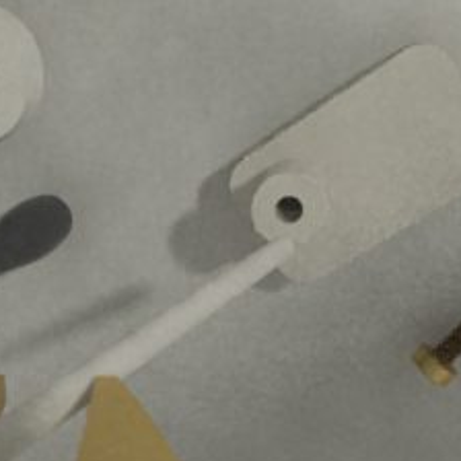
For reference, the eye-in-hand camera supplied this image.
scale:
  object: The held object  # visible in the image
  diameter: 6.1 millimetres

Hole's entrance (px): (288, 210)
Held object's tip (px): (282, 247)
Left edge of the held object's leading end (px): (271, 246)
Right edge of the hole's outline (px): (302, 210)
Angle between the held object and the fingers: 28°
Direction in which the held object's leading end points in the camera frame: [0.48, -0.36, 0.80]
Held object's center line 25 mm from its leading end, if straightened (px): (275, 275)
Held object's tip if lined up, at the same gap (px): (283, 230)
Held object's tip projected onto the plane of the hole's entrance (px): (288, 225)
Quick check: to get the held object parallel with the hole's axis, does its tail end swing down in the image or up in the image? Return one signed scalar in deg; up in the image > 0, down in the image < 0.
1
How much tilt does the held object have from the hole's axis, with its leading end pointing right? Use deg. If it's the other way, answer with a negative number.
17
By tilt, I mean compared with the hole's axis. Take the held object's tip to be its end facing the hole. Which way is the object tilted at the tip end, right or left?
Right
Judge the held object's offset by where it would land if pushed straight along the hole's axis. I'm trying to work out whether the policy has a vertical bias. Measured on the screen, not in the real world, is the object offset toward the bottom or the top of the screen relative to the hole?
Bottom
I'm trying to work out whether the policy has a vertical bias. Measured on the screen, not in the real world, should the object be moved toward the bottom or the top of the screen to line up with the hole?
Top
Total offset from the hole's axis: 4 mm
